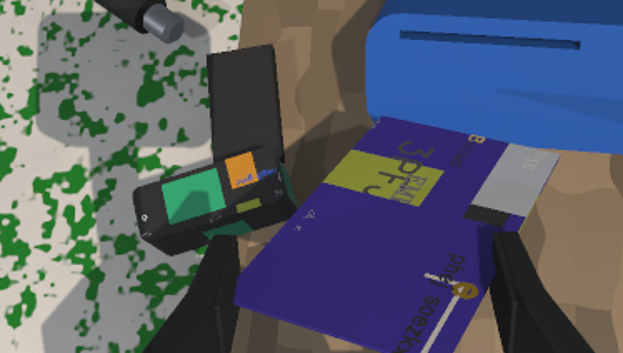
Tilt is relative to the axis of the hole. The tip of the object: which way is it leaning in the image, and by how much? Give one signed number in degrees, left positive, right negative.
-15°
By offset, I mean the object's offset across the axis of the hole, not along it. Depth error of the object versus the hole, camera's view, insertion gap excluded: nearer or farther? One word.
farther
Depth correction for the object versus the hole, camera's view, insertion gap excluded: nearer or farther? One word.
nearer
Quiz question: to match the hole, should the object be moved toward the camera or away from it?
Toward it
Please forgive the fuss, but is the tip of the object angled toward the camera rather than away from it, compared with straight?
Yes
